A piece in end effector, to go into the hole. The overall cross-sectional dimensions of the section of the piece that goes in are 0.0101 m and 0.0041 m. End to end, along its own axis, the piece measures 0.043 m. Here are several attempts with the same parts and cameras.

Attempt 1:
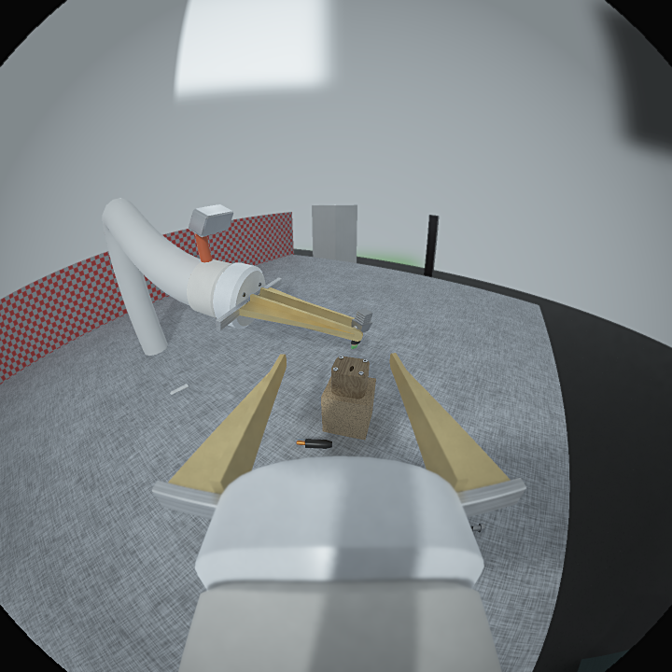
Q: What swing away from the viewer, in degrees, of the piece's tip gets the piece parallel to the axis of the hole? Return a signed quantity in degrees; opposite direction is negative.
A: -2
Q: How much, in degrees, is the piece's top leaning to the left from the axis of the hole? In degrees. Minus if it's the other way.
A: -13
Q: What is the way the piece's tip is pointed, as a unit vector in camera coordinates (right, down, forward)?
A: [-0.22, 0.82, 0.52]

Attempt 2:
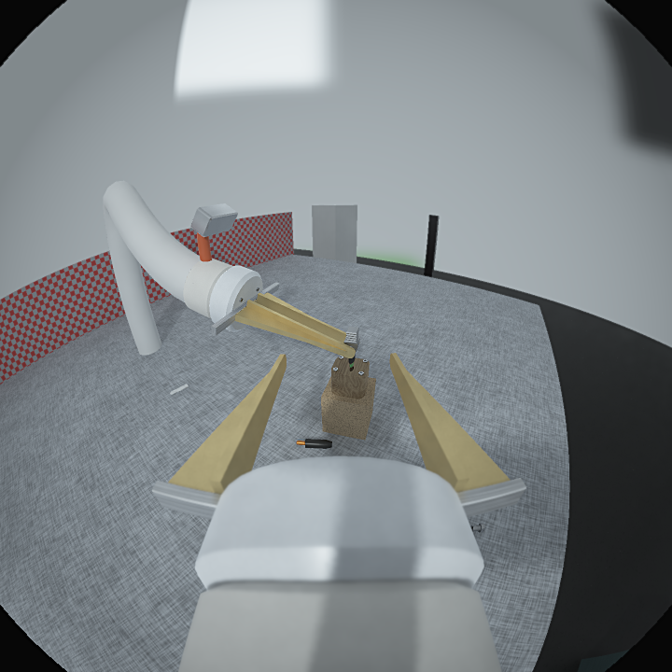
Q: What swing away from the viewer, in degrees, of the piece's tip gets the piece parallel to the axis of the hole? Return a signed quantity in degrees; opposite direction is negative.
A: -1
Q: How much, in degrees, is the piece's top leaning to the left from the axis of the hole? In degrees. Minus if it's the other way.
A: 0
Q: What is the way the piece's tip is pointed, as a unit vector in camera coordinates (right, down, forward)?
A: [0.00, 0.87, 0.50]
